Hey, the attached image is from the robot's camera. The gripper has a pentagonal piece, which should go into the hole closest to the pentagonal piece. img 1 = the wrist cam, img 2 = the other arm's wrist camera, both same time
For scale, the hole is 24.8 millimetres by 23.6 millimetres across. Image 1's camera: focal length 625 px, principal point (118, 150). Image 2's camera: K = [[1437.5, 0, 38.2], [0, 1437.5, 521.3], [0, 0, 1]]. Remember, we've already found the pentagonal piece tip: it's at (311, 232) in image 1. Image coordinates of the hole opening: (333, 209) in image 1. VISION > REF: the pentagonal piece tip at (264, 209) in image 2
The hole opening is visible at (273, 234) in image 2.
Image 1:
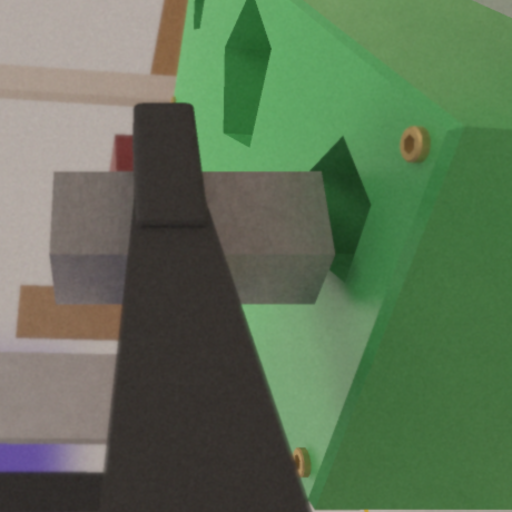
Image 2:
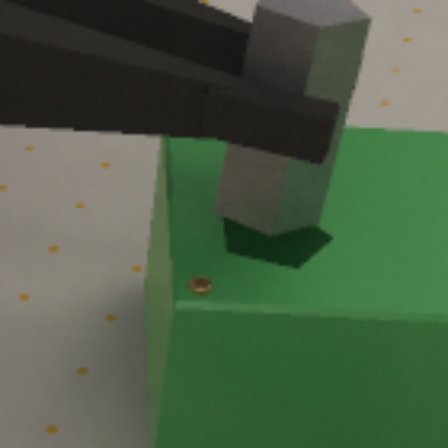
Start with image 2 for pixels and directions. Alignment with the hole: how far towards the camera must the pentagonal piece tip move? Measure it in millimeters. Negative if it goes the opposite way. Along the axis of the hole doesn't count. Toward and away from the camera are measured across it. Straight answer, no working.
3
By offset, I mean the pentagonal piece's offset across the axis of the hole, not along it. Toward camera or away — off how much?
3 mm away from the camera.
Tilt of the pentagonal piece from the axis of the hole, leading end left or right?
left
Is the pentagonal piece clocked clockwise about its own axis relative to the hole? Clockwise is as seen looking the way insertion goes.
yes
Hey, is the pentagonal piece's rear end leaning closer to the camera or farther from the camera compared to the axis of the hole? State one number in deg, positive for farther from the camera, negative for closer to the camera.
6.2
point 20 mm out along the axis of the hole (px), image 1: (221, 203)
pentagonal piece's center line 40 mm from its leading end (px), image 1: (80, 232)
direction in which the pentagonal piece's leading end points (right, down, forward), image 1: [1.00, 0.00, 0.00]
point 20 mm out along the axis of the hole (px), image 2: (288, 151)
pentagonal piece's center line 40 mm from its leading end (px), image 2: (306, 25)
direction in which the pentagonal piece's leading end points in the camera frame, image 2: [-0.11, 0.77, 0.63]
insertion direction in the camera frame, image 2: [-0.04, 0.71, 0.70]
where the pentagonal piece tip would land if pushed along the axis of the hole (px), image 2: (261, 224)
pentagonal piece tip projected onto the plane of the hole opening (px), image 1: (332, 233)
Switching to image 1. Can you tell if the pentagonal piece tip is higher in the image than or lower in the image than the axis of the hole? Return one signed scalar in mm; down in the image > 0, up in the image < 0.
4
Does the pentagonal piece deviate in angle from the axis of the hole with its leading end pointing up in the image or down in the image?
up
